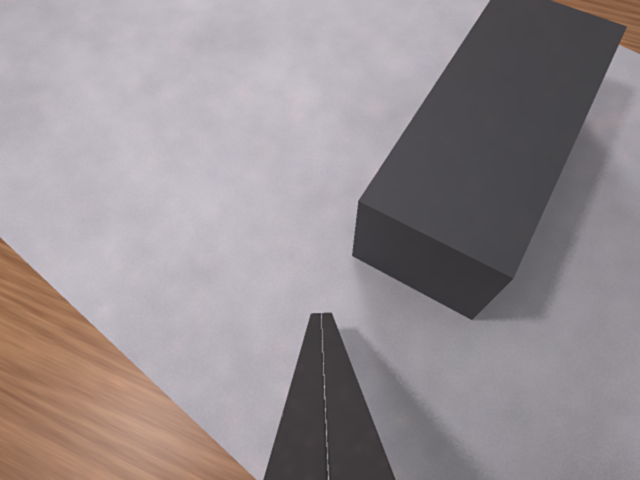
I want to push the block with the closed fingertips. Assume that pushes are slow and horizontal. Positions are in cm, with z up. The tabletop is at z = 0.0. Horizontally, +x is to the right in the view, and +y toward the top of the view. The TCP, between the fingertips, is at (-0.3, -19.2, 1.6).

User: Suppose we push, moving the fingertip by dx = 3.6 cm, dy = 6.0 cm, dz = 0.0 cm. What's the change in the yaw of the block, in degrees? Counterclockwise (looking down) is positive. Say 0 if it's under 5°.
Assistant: -9

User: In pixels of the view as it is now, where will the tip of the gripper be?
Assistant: (403, 192)

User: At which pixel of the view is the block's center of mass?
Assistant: (487, 143)

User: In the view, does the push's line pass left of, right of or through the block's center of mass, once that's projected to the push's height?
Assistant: Left of it
